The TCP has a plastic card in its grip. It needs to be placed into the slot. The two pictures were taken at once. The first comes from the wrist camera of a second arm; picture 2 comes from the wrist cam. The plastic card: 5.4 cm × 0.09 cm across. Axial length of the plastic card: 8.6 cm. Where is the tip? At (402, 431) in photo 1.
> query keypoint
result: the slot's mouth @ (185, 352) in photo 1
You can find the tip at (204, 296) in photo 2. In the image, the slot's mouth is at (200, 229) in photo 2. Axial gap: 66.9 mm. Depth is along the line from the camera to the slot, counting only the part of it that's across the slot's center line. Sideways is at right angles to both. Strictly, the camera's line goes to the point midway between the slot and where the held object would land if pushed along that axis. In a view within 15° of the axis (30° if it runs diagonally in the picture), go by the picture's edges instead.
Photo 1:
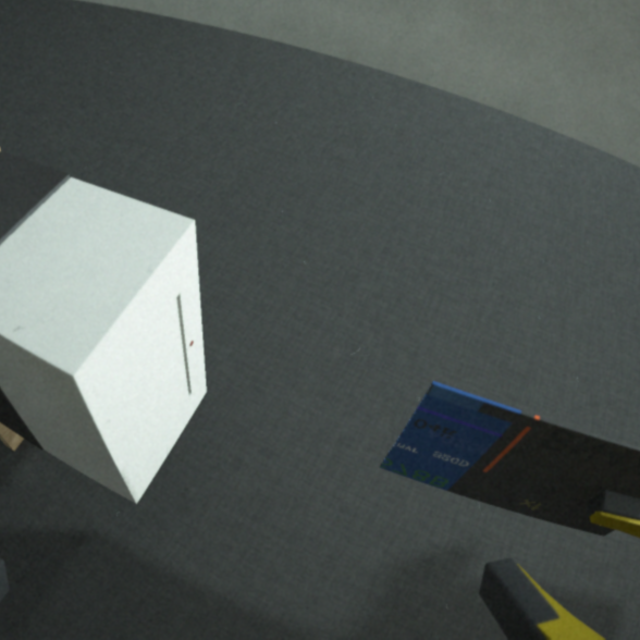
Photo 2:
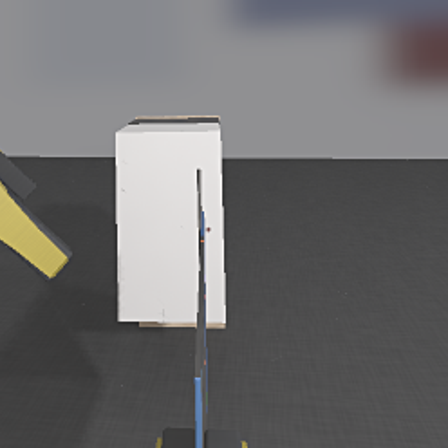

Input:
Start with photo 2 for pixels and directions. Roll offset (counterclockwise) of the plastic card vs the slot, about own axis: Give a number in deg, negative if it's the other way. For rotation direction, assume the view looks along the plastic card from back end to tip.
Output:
-1

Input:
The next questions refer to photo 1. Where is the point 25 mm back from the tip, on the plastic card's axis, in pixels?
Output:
(483, 458)

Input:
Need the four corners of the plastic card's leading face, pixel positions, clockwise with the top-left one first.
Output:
(431, 383), (430, 386), (380, 466), (381, 463)

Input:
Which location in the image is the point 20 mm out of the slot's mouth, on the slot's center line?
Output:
(246, 378)

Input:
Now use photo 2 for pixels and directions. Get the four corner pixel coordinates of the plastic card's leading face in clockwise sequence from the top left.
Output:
(201, 215), (204, 215), (206, 378), (203, 378)

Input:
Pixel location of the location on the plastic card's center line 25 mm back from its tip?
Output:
(203, 338)

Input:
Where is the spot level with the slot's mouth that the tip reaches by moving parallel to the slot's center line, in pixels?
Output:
(205, 229)

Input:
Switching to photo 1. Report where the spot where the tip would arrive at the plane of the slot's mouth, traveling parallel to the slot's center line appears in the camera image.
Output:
(188, 346)
